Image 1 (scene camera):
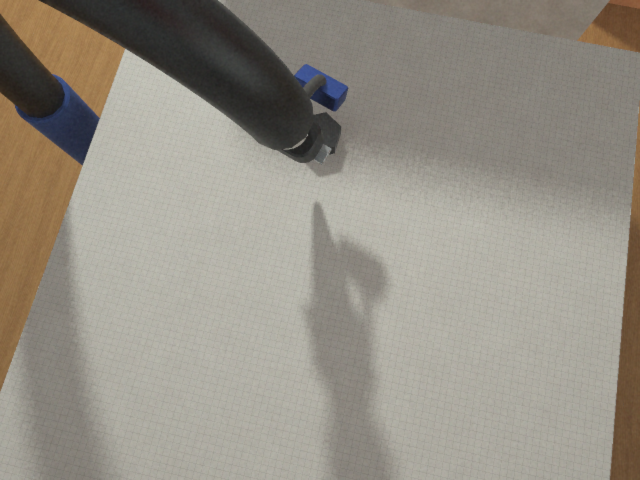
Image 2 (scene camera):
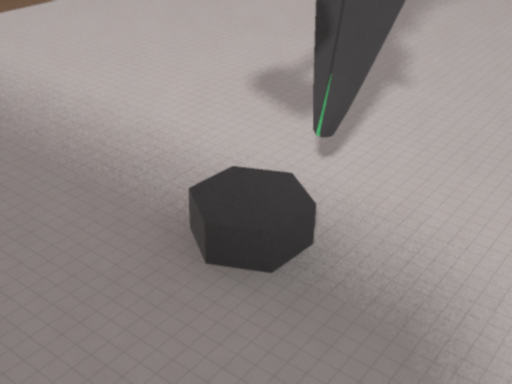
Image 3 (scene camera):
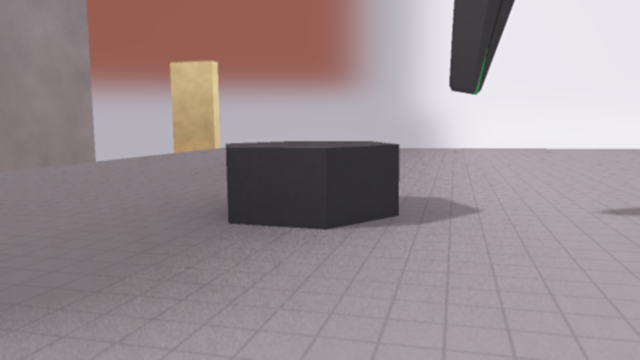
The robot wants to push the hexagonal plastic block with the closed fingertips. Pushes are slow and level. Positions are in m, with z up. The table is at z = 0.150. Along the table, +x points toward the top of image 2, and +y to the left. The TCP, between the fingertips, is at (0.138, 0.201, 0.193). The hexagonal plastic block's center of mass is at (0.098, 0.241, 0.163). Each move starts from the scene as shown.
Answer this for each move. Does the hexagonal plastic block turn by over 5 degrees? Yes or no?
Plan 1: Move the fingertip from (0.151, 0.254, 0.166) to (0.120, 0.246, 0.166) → No
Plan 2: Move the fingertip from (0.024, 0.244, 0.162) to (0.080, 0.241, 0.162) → No
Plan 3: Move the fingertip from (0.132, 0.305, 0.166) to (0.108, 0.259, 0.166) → No
